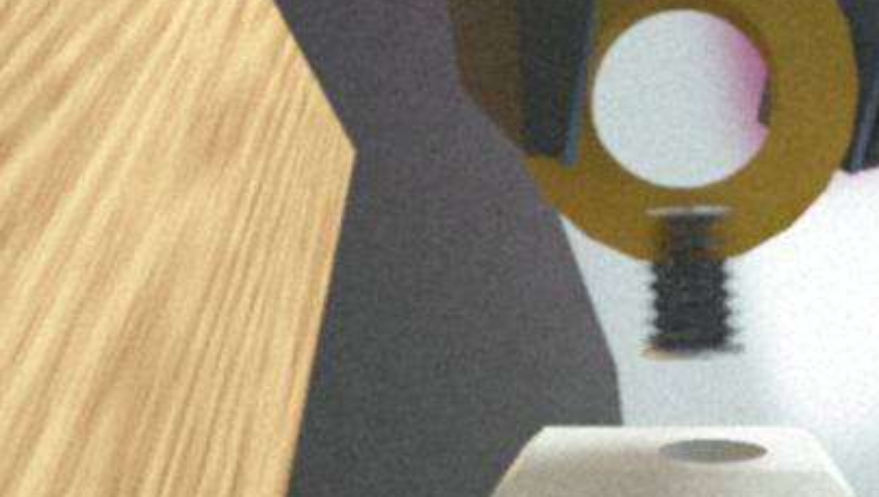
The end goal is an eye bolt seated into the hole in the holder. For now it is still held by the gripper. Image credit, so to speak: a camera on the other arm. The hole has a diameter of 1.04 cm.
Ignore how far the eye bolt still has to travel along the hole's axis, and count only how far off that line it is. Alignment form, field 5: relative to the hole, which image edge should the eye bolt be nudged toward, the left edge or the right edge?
Right edge
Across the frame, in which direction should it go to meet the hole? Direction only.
right
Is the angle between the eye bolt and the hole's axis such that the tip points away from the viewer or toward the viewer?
toward
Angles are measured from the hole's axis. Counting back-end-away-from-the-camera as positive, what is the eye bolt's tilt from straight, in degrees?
2 degrees
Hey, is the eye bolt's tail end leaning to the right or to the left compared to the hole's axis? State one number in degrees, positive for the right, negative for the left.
-3
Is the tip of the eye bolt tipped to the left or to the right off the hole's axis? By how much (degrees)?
3° right
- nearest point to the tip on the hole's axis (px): x=713, y=354
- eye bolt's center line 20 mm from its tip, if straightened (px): x=694, y=131
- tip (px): x=693, y=355
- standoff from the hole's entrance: 9 mm
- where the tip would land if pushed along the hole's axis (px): x=693, y=452
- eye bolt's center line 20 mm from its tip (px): x=684, y=133
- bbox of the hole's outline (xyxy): [658, 438, 768, 462]
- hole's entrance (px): x=712, y=449
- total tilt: 3°
